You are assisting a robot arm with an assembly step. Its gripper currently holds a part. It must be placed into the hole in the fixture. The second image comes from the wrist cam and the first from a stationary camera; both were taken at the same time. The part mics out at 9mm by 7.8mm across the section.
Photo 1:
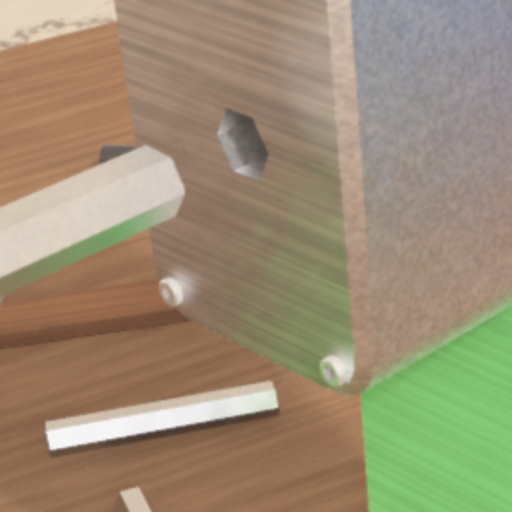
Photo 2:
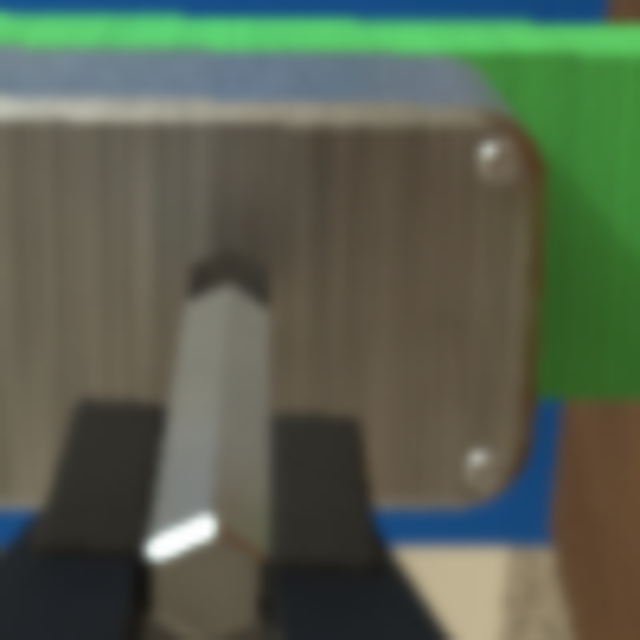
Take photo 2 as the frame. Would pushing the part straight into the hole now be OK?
Not yet. Twist the part 4° counterclockwise, as seen from its tail end. Then guide it straight in.
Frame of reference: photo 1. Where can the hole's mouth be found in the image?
[242, 144]
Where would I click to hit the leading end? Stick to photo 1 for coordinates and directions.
[164, 179]
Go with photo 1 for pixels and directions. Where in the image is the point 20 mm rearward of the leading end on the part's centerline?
[28, 239]
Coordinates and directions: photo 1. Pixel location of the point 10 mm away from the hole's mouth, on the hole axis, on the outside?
[180, 172]
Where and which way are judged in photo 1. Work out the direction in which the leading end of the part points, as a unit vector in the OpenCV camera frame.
[0.70, -0.46, 0.54]
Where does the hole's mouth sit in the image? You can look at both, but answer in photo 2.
[228, 292]
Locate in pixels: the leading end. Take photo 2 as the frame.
[225, 327]
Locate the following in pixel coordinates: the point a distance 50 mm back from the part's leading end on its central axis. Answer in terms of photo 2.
[209, 537]
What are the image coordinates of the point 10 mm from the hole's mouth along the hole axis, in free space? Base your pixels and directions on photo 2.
[226, 320]
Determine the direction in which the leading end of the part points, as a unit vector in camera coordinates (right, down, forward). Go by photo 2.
[-0.06, -0.28, 0.96]
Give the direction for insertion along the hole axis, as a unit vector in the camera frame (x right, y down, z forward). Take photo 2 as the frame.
[-0.06, -0.28, 0.96]
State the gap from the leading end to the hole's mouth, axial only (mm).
12.6 mm
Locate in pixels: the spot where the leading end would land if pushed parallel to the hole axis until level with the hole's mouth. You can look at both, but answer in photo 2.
[227, 292]
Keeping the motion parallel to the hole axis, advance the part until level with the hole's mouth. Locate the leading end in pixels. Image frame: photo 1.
[242, 144]
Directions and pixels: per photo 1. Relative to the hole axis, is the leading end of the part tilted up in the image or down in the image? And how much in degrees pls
0°
